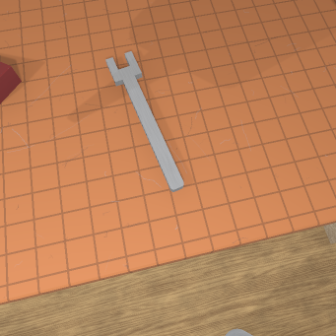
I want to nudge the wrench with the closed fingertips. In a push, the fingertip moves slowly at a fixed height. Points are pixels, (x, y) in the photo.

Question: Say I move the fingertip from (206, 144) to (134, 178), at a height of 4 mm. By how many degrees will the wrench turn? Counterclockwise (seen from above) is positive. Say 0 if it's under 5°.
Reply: -25
